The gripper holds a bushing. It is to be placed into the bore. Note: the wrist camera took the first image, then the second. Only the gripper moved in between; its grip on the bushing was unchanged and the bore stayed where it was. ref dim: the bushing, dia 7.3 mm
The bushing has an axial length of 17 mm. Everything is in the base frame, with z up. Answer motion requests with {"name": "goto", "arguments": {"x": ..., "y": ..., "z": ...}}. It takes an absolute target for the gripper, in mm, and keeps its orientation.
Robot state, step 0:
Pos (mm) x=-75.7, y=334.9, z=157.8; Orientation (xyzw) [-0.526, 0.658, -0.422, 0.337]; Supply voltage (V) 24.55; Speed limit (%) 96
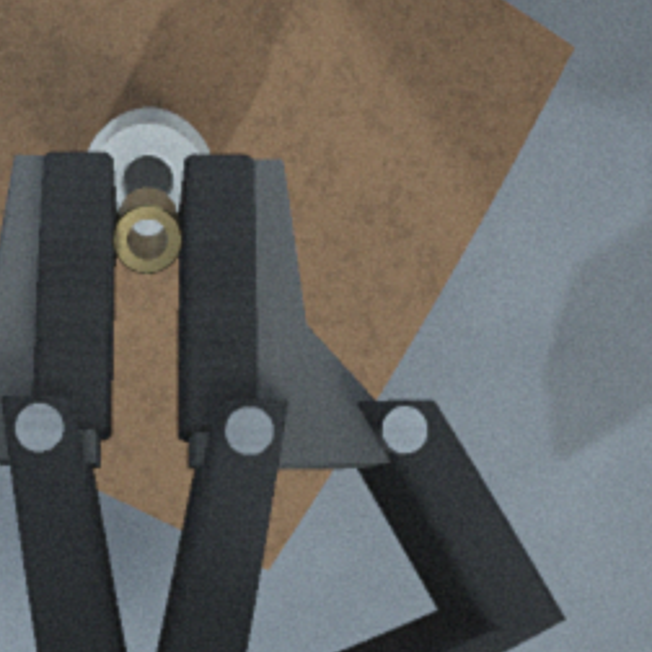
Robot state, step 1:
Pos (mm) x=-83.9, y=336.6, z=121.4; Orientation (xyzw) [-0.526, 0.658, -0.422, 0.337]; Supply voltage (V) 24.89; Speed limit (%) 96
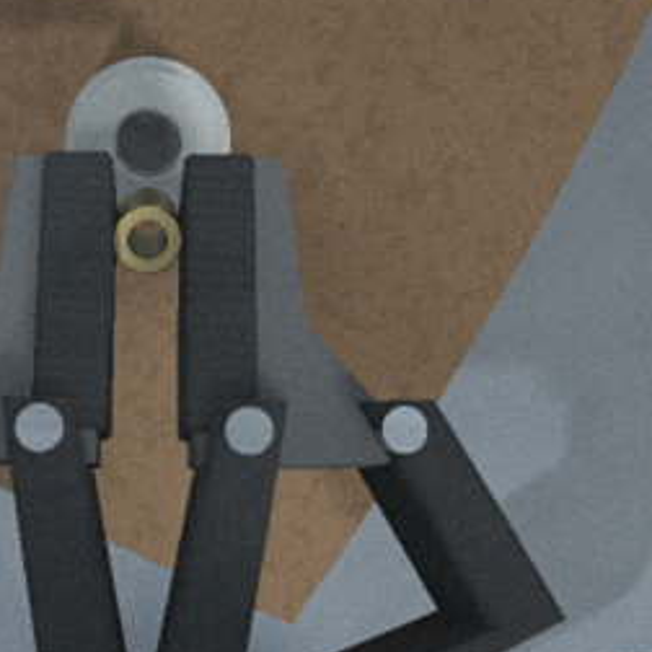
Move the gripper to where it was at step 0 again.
{"name": "goto", "arguments": {"x": -75.7, "y": 334.9, "z": 157.8}}

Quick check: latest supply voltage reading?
24.89 V
